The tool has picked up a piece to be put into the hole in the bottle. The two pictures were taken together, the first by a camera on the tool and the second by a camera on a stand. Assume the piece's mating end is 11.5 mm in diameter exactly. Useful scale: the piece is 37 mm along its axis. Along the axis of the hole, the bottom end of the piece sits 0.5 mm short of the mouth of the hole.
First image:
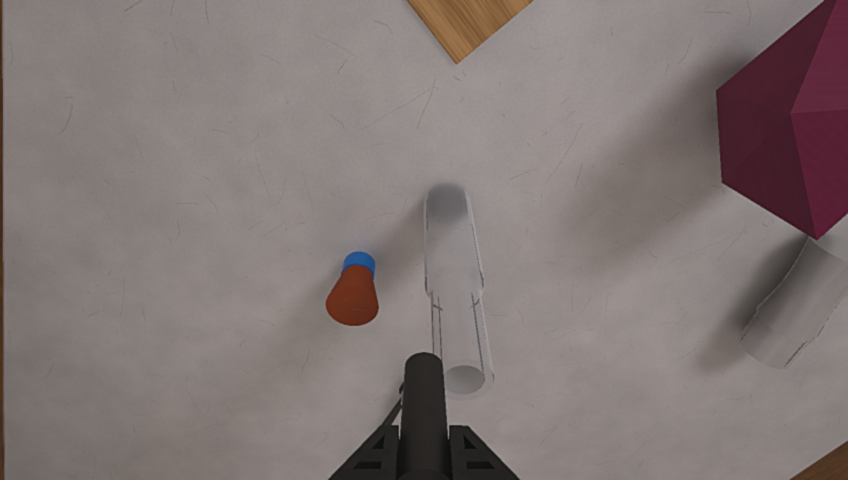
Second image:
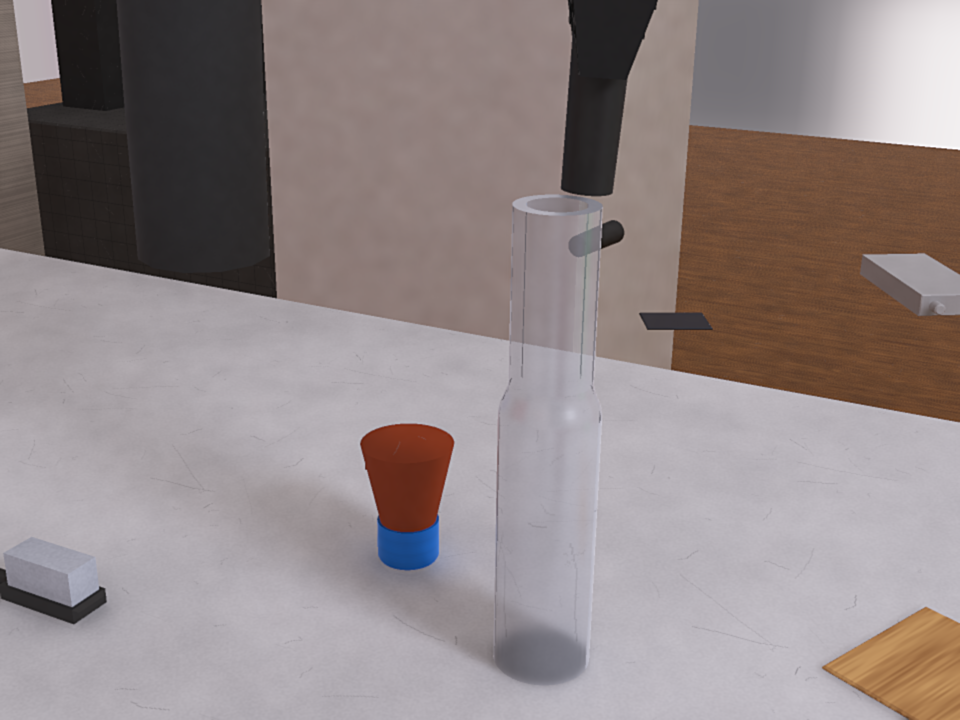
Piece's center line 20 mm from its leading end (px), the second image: (596, 92)
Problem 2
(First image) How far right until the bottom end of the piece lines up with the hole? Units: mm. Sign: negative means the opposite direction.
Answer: 11
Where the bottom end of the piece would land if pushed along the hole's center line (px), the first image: (423, 365)
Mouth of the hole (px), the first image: (463, 380)
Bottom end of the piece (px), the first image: (423, 366)
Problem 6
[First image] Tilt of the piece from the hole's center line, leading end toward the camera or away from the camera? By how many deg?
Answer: Away, 3°
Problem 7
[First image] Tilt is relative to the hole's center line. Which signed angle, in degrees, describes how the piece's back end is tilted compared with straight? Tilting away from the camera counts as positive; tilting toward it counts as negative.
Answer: -3°
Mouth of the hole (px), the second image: (557, 204)
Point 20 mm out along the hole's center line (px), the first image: (469, 441)
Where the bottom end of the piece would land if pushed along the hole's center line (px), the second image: (586, 192)
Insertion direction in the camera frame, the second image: [-0.01, 0.93, 0.36]
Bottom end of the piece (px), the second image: (586, 190)
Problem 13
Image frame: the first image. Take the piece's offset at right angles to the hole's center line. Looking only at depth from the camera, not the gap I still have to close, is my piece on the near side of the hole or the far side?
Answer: It's on the near side.
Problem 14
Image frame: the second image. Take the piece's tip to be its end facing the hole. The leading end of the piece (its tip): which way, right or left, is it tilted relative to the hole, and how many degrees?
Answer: Left, 3°
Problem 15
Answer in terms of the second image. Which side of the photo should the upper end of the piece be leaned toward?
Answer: The left.
